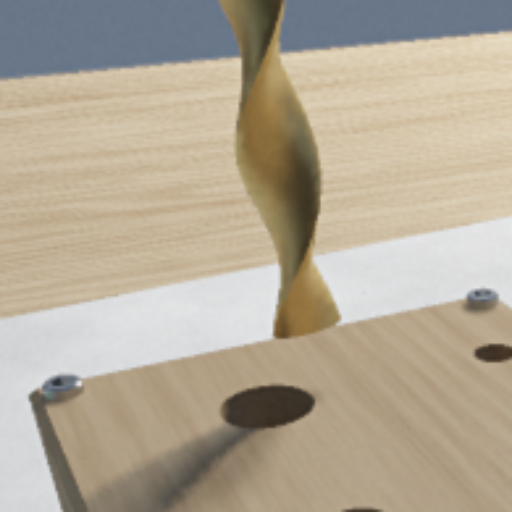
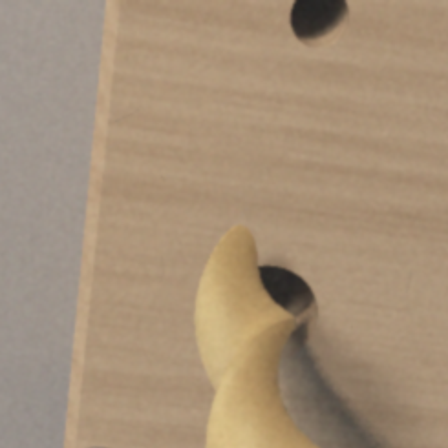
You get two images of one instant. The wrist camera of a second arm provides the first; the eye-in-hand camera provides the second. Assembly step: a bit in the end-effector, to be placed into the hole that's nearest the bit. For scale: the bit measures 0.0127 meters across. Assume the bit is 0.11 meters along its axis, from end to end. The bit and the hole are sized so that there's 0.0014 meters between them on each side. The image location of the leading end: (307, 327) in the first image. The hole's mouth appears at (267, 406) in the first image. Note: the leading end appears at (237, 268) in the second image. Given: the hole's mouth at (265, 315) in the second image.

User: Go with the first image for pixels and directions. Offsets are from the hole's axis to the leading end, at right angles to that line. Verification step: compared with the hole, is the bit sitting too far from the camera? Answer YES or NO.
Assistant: YES

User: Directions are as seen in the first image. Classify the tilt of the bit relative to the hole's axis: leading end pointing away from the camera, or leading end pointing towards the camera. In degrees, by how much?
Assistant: Away, 1°

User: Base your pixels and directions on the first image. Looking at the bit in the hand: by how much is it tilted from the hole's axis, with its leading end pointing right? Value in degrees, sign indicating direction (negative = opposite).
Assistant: 2

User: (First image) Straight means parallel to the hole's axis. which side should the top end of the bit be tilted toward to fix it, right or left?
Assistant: right
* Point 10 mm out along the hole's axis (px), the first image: (258, 351)
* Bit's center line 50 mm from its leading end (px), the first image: (252, 10)
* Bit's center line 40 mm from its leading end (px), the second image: (259, 419)
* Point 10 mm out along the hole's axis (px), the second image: (271, 344)
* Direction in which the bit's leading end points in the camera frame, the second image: [-0.09, -0.59, 0.80]
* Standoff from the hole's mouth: 9 mm
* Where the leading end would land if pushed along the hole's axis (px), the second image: (233, 242)
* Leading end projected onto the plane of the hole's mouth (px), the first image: (314, 377)
